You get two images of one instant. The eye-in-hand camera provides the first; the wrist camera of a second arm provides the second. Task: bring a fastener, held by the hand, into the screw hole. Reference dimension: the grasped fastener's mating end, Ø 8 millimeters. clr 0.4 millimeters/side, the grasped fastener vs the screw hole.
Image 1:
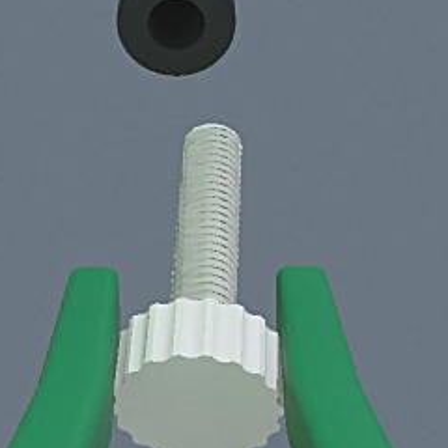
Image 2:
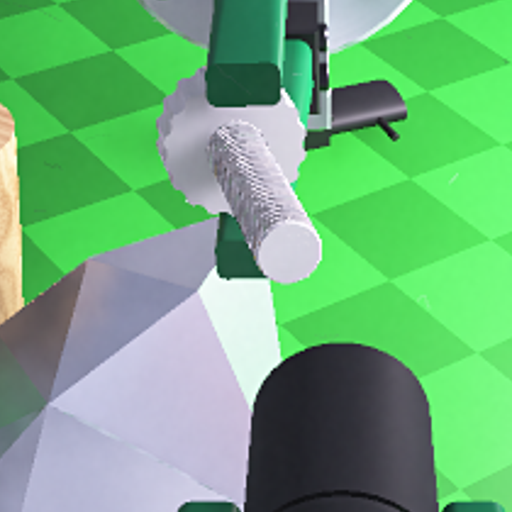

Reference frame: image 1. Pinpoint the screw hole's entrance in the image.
[176, 23]
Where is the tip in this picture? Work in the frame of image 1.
[212, 144]
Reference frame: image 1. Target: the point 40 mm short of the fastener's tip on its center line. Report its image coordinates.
[198, 388]
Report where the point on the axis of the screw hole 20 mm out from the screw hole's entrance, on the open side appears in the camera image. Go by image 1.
[174, 84]
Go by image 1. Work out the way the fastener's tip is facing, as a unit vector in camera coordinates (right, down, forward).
[0.07, -0.60, 0.80]
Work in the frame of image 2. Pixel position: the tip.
[289, 253]
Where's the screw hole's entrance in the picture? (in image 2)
[341, 418]
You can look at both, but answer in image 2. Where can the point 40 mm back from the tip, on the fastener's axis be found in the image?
[229, 136]
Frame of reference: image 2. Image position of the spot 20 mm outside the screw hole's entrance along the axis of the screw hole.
[341, 320]
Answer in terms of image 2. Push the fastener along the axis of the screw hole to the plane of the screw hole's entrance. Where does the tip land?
[282, 375]
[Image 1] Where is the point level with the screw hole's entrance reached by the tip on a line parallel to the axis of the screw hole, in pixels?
[209, 57]
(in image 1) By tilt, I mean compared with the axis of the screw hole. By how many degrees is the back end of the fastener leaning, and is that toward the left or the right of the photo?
3°, toward the left.
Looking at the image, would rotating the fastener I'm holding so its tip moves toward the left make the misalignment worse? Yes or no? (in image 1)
No
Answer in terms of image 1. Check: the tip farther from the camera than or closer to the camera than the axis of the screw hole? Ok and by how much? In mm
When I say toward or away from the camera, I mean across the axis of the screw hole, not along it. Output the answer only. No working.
Farther, 6 mm
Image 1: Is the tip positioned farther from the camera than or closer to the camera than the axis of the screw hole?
Farther
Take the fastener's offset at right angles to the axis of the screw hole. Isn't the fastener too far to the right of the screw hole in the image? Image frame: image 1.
Yes
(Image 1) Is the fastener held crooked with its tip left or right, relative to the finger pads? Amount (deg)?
Right, 3 degrees
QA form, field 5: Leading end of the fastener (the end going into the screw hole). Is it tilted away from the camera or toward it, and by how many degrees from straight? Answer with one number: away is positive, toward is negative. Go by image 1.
-13°
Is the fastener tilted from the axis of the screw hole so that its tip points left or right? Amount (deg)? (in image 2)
Right, 13 degrees
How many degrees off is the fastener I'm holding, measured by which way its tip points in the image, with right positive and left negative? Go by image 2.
13°
